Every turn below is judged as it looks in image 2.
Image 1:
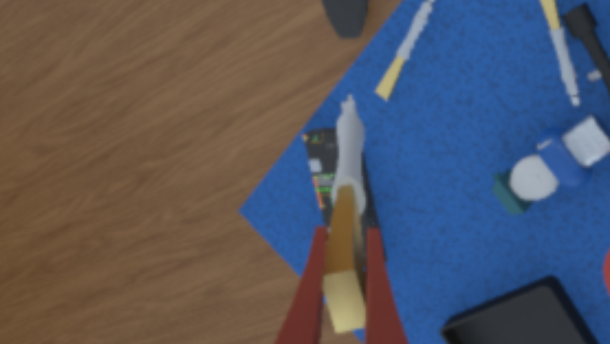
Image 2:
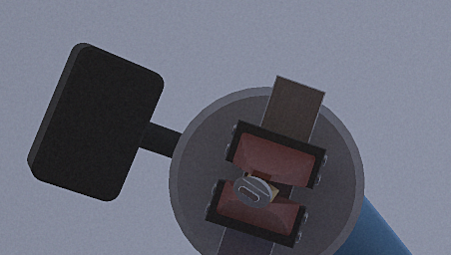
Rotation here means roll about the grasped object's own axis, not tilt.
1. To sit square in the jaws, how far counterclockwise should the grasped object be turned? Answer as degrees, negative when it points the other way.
16
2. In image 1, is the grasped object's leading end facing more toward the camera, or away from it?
Away
